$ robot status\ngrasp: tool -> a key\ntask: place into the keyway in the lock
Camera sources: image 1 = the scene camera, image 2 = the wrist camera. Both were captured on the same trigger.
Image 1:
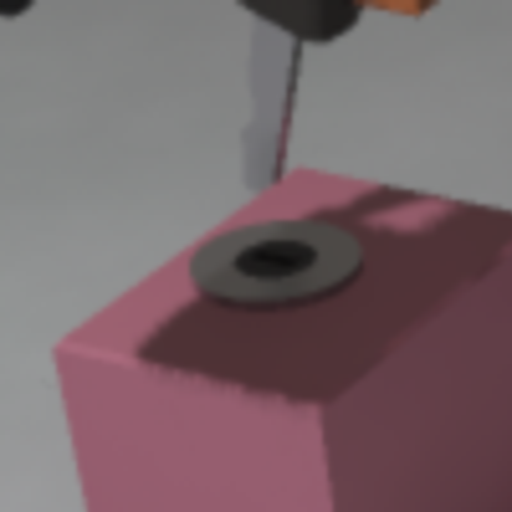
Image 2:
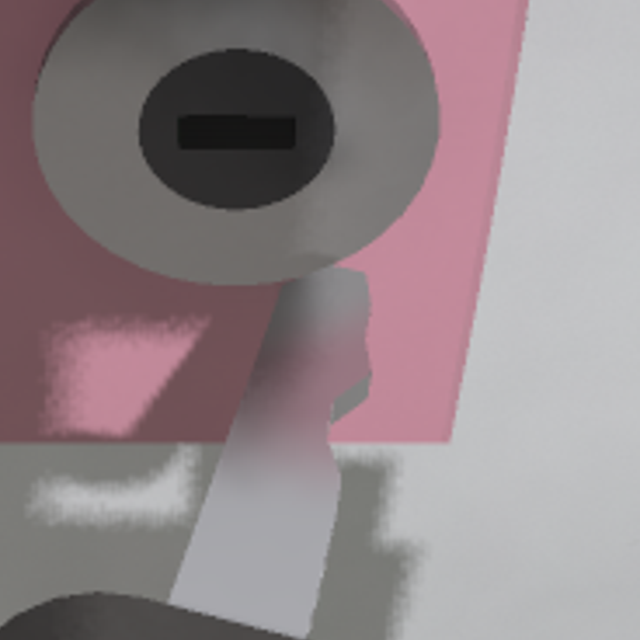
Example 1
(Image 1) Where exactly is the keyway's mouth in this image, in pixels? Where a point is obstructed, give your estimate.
(275, 259)
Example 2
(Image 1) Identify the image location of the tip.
(255, 187)
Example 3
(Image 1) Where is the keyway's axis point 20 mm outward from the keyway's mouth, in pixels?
(258, 144)
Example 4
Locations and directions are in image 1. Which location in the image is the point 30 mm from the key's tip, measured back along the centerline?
(280, 21)
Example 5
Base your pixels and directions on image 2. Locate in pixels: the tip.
(346, 282)
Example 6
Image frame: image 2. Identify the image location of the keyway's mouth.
(236, 132)
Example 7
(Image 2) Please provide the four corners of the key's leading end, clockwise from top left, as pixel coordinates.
(331, 264), (365, 272), (361, 299), (328, 292)
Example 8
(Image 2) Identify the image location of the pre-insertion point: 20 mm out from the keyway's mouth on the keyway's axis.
(243, 318)
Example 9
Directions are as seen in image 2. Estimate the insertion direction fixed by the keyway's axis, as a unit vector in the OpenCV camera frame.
[0.01, -0.77, 0.64]
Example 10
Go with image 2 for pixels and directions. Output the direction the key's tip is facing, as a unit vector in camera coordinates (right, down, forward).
[0.29, -0.78, 0.56]
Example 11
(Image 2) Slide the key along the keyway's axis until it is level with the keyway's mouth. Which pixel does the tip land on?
(338, 213)
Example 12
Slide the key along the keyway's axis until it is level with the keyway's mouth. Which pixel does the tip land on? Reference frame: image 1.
(262, 232)
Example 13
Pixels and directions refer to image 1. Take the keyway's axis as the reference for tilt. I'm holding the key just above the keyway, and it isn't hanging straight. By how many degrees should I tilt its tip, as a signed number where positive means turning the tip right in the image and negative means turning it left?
15°
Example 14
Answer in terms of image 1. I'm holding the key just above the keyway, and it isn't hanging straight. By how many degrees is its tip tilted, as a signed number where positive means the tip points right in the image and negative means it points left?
-15°
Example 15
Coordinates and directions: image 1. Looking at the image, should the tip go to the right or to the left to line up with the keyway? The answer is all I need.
right
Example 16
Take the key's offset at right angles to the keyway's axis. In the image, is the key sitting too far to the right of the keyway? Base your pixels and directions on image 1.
No
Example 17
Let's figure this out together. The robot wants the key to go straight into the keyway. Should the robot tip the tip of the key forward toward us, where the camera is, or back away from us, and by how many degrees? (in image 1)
Forward toward us, 7 degrees.
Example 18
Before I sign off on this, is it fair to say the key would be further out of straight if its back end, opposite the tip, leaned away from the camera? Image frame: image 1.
No
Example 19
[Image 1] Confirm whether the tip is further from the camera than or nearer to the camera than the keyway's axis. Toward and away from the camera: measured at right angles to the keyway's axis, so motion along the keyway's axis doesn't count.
further
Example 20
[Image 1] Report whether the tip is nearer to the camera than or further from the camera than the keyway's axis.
further
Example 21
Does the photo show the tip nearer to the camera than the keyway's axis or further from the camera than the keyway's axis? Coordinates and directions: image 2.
further
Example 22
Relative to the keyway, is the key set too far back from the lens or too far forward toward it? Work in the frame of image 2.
Too far back from the lens, 8.2 mm.
